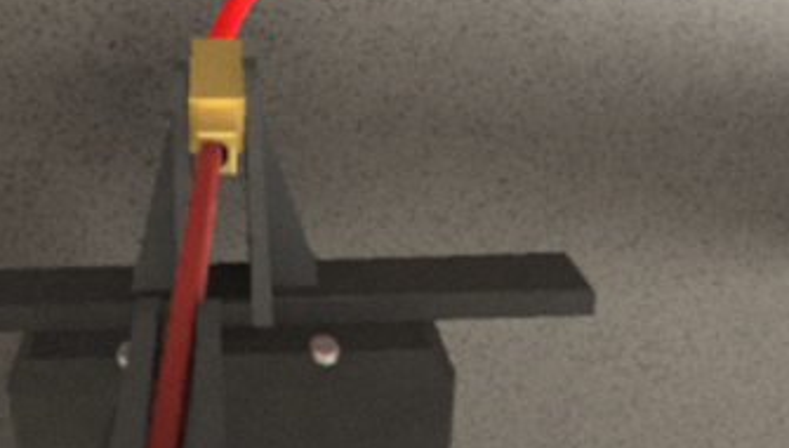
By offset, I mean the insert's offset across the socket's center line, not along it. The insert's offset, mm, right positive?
-0.9 mm
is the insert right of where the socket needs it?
no
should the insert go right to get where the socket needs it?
yes
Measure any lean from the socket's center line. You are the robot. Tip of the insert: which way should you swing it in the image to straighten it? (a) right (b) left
b
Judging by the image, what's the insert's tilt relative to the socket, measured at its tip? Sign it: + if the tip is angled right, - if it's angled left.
5°
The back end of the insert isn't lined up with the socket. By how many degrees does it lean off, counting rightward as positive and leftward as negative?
-5°
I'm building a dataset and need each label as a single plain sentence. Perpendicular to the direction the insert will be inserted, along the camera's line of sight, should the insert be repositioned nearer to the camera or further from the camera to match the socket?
It should be repositioned further from the camera.
